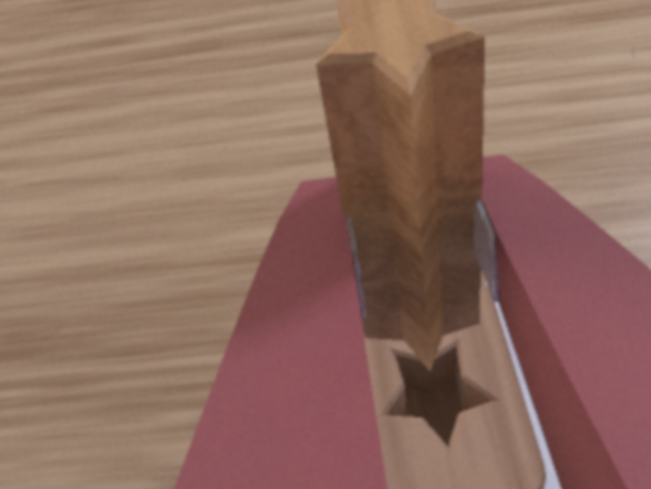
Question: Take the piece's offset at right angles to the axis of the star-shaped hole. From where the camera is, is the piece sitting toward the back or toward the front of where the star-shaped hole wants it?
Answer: back

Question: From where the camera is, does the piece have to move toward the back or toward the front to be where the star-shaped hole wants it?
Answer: front

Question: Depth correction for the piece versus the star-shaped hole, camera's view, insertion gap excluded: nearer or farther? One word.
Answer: nearer

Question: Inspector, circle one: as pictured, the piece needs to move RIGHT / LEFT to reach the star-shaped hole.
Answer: Right
